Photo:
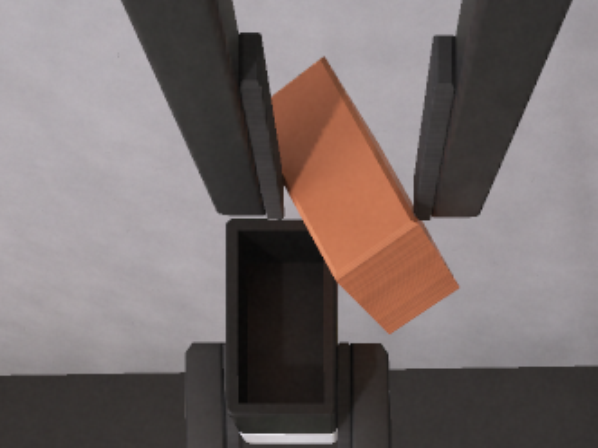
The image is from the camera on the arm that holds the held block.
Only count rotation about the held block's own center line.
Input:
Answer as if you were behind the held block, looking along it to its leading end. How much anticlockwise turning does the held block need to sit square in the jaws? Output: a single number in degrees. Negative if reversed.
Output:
-29
